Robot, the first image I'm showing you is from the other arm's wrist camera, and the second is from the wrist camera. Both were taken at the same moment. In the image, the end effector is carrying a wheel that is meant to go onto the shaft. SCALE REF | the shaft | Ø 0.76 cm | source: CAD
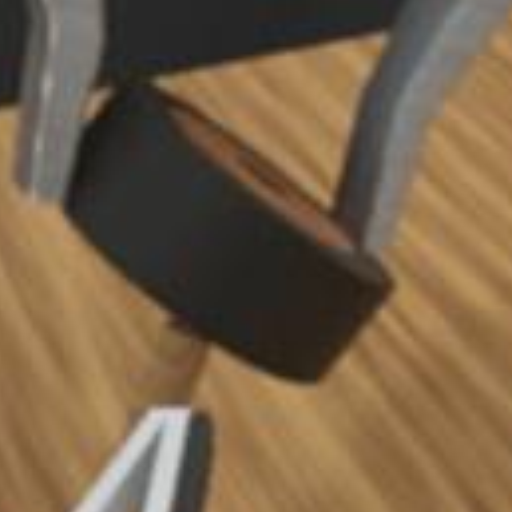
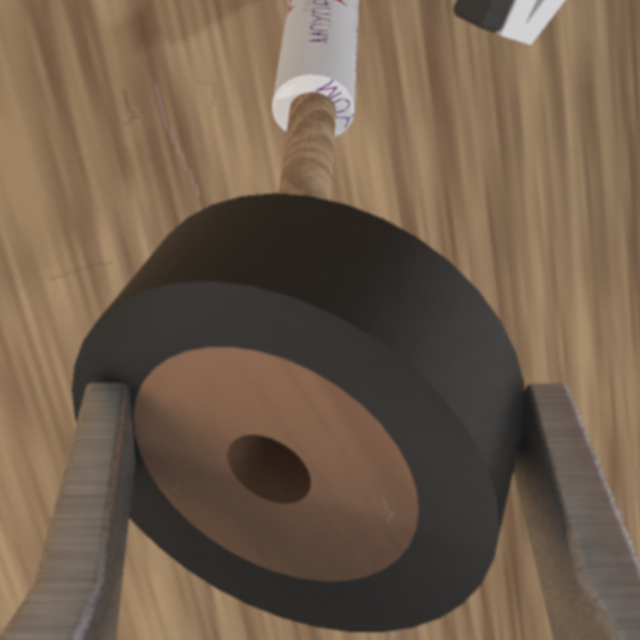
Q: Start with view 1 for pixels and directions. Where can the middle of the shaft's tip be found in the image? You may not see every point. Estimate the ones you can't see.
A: [189, 330]

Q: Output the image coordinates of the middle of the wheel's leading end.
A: [186, 276]

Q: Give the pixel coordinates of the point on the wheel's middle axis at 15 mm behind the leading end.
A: [254, 190]

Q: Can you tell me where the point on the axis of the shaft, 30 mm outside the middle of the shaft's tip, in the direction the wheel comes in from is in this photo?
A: [265, 129]

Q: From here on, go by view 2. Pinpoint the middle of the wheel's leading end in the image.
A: [321, 361]

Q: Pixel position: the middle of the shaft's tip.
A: [292, 318]

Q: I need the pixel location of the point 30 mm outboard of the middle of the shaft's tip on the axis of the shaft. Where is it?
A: [270, 545]

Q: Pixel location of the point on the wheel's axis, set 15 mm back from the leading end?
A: [275, 456]

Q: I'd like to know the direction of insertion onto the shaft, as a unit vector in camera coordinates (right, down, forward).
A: [0.11, -0.58, 0.81]

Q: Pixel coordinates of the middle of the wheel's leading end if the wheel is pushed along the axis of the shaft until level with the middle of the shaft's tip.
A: [325, 312]

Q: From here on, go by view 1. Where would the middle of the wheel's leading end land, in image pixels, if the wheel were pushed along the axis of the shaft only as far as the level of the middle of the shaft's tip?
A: [166, 328]

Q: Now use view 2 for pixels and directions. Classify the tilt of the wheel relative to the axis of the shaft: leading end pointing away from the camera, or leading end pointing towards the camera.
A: away

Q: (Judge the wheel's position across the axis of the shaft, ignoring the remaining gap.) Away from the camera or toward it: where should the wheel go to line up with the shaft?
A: Away from it

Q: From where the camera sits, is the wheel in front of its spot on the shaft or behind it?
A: in front

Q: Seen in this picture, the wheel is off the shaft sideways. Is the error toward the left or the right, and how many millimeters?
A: Toward the right, 3.9 mm

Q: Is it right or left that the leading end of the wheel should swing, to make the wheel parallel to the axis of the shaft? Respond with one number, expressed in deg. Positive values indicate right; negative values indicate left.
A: -16

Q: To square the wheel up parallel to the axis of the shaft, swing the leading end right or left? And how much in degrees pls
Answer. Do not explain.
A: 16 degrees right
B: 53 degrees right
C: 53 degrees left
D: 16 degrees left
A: D

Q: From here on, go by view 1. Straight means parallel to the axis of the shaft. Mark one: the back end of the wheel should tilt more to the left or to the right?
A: left

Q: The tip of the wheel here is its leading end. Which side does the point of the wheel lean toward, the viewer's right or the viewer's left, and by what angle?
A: The viewer's left, 18°

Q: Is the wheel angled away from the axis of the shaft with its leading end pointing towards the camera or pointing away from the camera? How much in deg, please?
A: towards, 1 degree
